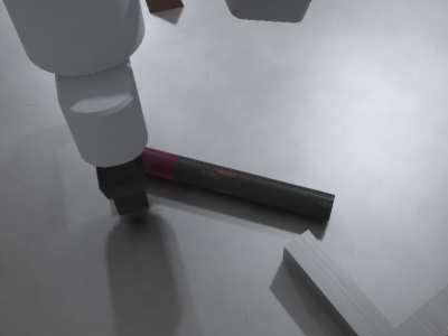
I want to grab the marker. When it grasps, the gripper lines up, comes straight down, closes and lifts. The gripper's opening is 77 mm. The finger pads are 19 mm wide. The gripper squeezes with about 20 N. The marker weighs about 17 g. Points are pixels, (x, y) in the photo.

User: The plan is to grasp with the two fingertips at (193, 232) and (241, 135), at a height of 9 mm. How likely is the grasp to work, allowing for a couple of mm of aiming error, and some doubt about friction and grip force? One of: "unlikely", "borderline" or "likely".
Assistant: borderline
